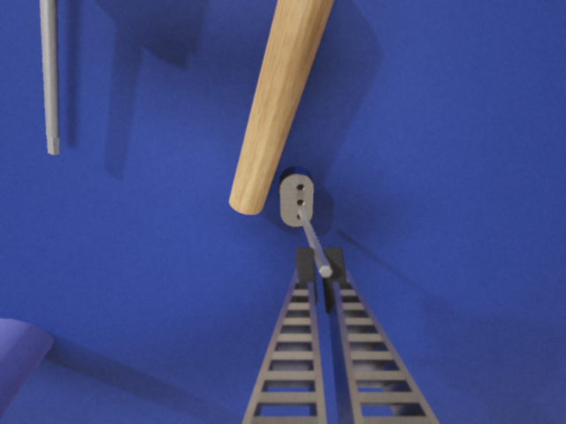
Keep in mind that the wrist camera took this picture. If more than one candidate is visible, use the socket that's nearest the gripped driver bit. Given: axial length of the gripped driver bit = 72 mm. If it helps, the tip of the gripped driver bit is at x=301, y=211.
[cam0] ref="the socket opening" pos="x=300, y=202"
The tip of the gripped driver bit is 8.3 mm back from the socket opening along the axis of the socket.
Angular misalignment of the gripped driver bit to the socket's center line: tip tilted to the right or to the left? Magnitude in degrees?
Left, 4°

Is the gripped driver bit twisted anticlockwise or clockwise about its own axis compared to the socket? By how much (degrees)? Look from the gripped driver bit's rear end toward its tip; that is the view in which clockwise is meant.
Can't tell exactly from this view: probably between 29° clockwise and 13° anticlockwise. I'd look again from closer, or from another side.

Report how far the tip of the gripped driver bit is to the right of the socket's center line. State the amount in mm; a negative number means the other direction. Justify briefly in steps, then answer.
Tip at x=301, y=211, socket at x=300, y=202
Gap along the axis ≈ 8.3 mm
Pushed straight in, it lands at x=300, y=202
Its miss has a component of 0.0 px to the left
Scale that way ≈ 1.7 px/mm
Offset = 0.0 / 1.7 = 0.0 mm
Answer: 0.0

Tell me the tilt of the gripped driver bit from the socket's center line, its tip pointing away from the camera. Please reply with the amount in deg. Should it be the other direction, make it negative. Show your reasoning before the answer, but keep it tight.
Tip at x=301, y=211
50 mm back along its center line: x=314, y=243
If it were straight, that would be at x=310, y=283
The difference has a component of 32.1 px nearer to the camera
At about 1.75 px/mm, that's 32.1 / 1.75 = 18.3 mm
Its rear end leans asin(18.3 / 50) = 21° that way, so its tip points further from the camera
Answer: 21
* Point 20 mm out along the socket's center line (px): x=303, y=224
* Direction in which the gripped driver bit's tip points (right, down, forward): [-0.03, -0.25, 0.97]
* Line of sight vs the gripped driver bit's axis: 15°
